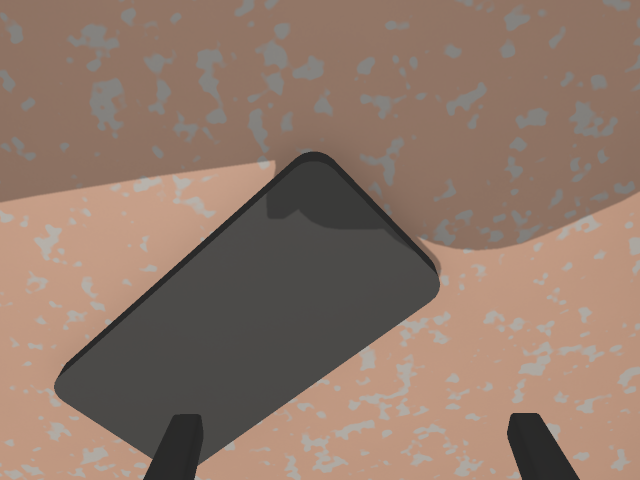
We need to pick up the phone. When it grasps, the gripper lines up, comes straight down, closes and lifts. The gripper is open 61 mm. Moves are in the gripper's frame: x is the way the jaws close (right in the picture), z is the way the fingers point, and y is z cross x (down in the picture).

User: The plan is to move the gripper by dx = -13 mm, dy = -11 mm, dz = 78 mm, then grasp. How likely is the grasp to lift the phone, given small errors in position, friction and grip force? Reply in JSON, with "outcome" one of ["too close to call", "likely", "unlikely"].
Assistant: {"outcome": "unlikely"}

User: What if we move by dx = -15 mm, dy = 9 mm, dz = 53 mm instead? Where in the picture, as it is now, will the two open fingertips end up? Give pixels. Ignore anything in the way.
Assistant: (185, 307) and (398, 306)

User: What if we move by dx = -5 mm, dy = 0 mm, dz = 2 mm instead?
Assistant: (178, 417) and (480, 416)

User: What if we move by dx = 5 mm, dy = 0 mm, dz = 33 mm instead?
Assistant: (247, 323) and (492, 322)

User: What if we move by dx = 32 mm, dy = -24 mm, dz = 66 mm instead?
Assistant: (349, 180) and (568, 179)

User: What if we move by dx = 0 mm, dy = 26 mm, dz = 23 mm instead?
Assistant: (227, 429) and (466, 428)
